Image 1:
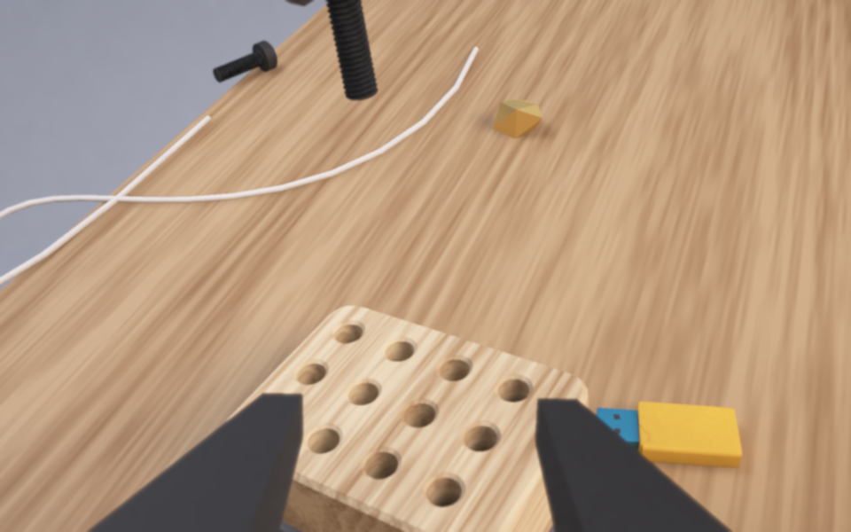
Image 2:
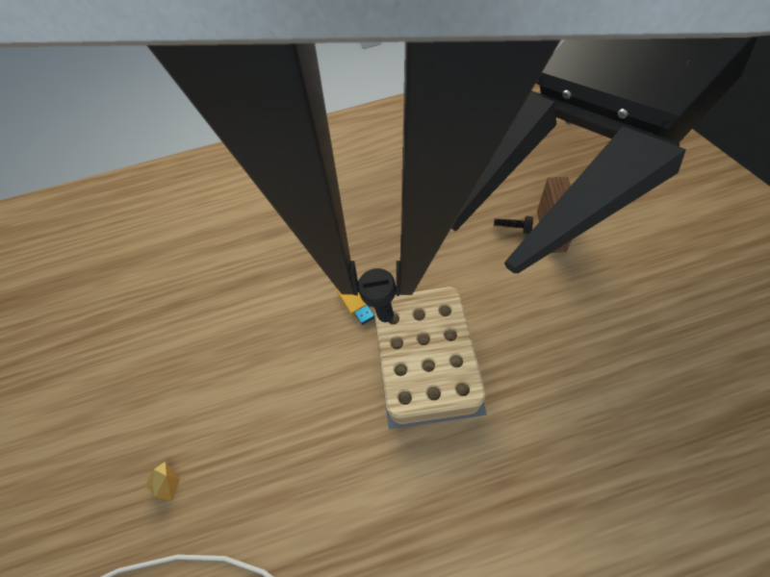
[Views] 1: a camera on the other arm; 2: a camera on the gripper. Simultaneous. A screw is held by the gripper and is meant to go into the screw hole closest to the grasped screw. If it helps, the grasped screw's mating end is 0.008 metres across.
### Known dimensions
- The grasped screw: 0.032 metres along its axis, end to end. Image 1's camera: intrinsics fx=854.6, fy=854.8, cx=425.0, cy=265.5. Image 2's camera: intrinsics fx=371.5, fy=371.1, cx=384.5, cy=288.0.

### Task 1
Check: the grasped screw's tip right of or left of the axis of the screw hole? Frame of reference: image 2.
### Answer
left

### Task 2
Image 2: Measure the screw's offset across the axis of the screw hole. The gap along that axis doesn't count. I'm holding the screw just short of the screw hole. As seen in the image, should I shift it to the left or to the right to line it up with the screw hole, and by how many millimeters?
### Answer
To the right, 1 mm

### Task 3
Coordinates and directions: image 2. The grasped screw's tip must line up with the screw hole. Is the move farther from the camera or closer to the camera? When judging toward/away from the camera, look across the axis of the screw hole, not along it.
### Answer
closer

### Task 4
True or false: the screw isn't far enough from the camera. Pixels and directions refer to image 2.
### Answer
False

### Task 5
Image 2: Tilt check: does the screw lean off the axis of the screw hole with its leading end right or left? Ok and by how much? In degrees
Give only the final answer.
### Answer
right, 2 deg

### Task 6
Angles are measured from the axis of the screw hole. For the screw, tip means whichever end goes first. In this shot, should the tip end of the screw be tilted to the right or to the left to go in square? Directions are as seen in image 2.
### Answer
It should be tilted to the left.

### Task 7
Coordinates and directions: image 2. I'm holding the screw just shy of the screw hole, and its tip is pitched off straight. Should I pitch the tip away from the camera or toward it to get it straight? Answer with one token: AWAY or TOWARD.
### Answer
TOWARD

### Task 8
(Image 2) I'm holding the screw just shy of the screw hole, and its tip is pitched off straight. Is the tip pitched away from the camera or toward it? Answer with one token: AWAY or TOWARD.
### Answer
AWAY

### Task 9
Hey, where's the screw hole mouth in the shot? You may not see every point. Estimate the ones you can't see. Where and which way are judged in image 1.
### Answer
[399, 349]

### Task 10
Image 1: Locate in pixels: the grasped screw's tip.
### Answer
[361, 93]

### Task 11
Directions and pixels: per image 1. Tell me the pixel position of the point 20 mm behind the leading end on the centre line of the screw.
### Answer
[345, 9]

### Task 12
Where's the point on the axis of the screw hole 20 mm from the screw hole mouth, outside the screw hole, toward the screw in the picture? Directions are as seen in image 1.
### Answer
[388, 296]

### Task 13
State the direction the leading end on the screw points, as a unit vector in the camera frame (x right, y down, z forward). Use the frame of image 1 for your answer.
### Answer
[0.14, 0.81, 0.57]

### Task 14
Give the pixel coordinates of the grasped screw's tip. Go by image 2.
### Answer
[385, 315]

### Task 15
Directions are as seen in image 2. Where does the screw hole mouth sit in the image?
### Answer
[400, 369]

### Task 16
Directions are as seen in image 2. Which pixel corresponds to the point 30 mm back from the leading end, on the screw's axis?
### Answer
[376, 286]

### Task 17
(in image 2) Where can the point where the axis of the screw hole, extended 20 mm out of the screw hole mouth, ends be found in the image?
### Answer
[398, 359]

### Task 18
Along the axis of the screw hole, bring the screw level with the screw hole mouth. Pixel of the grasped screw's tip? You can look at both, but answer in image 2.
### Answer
[397, 365]

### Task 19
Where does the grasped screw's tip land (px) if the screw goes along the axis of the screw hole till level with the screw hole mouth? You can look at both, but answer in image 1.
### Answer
[409, 348]

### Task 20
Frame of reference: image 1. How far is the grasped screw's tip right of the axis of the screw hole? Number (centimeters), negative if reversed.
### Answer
0.3

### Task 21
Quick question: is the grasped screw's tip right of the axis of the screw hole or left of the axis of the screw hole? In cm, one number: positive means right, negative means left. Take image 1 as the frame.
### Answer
0.3
